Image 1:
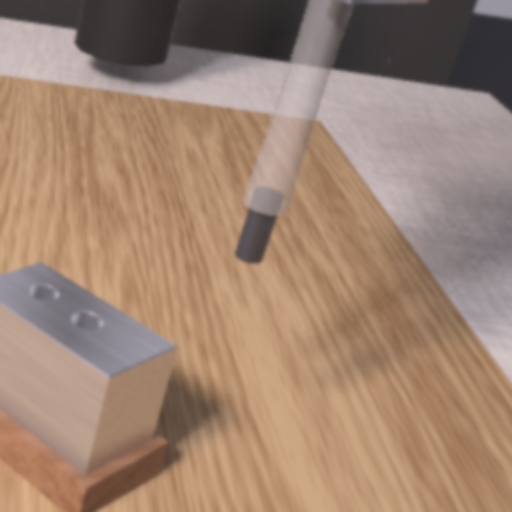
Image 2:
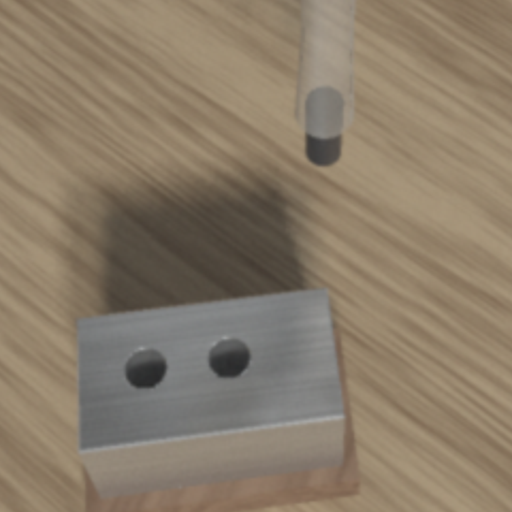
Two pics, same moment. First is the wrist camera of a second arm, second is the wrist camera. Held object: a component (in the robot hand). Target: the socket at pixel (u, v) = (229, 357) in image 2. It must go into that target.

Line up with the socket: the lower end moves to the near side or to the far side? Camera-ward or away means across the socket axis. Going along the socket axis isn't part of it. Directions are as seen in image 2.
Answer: Near side
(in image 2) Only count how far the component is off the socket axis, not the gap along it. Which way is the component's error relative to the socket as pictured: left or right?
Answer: Right
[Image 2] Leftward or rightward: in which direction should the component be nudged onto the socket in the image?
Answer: Leftward
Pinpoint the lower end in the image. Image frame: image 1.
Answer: x=248, y=257
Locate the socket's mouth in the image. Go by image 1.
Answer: x=86, y=320
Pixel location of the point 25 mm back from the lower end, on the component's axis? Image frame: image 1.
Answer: x=281, y=156
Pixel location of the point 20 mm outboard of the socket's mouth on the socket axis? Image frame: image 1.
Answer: x=103, y=244
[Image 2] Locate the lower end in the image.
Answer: x=323, y=151
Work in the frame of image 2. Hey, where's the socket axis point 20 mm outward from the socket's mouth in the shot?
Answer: x=221, y=312
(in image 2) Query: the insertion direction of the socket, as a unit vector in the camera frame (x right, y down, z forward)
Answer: [-0.02, 0.58, 0.81]
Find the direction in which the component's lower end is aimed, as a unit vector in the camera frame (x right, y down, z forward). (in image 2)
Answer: [-0.04, 0.58, 0.81]
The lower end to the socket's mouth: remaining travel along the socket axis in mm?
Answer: 19.3 mm
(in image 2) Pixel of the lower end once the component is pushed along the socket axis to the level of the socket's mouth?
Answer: x=323, y=202
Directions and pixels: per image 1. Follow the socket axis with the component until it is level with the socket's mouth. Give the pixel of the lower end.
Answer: x=226, y=328
